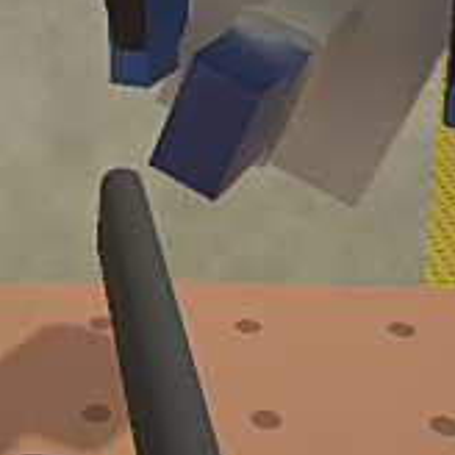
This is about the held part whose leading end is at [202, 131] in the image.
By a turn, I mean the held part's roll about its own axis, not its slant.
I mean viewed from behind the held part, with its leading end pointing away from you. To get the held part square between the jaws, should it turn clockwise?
yes
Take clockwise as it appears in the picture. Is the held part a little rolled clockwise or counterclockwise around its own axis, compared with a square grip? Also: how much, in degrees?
22° clockwise
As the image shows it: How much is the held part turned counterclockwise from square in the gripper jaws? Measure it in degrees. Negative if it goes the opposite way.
-22
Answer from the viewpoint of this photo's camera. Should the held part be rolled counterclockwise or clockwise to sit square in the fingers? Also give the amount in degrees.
22° counterclockwise
